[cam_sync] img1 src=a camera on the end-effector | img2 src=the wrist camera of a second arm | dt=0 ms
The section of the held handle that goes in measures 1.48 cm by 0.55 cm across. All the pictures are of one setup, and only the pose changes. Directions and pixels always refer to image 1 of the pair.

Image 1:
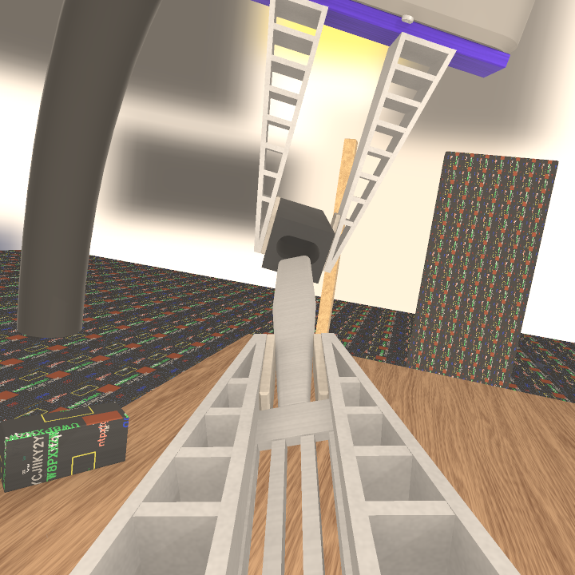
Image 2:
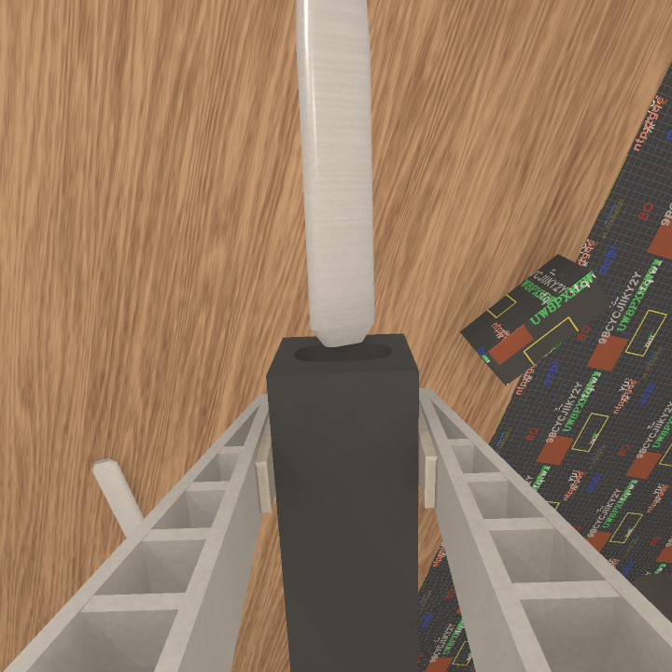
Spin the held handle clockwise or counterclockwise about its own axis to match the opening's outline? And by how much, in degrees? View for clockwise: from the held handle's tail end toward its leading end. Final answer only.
clockwise, 29 degrees

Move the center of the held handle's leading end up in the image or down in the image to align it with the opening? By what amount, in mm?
up, 5 mm

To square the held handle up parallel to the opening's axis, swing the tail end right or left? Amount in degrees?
right, 1 degree

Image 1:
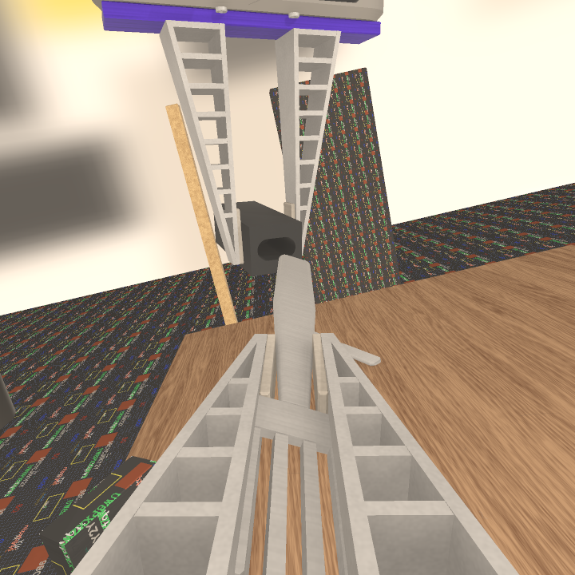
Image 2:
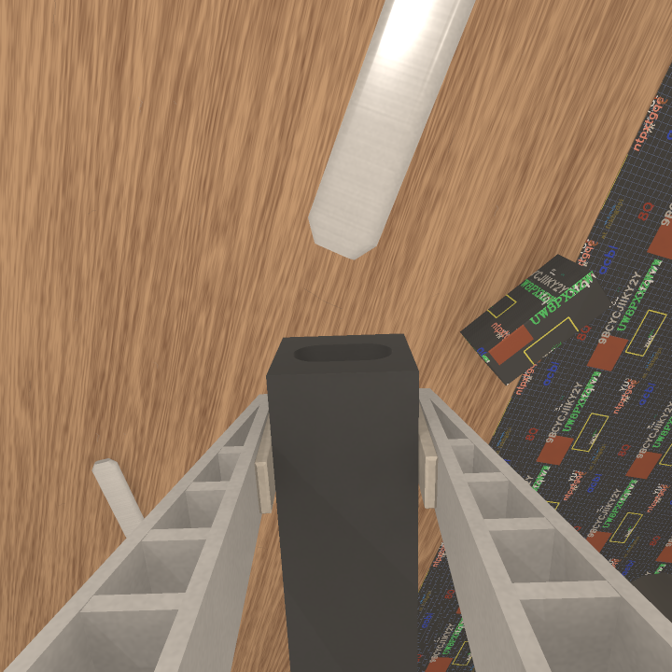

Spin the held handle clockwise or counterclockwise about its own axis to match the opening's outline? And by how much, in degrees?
counterclockwise, 19 degrees

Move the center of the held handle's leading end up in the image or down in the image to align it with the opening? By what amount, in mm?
up, 1 mm

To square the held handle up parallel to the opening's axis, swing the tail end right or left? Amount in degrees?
right, 23 degrees
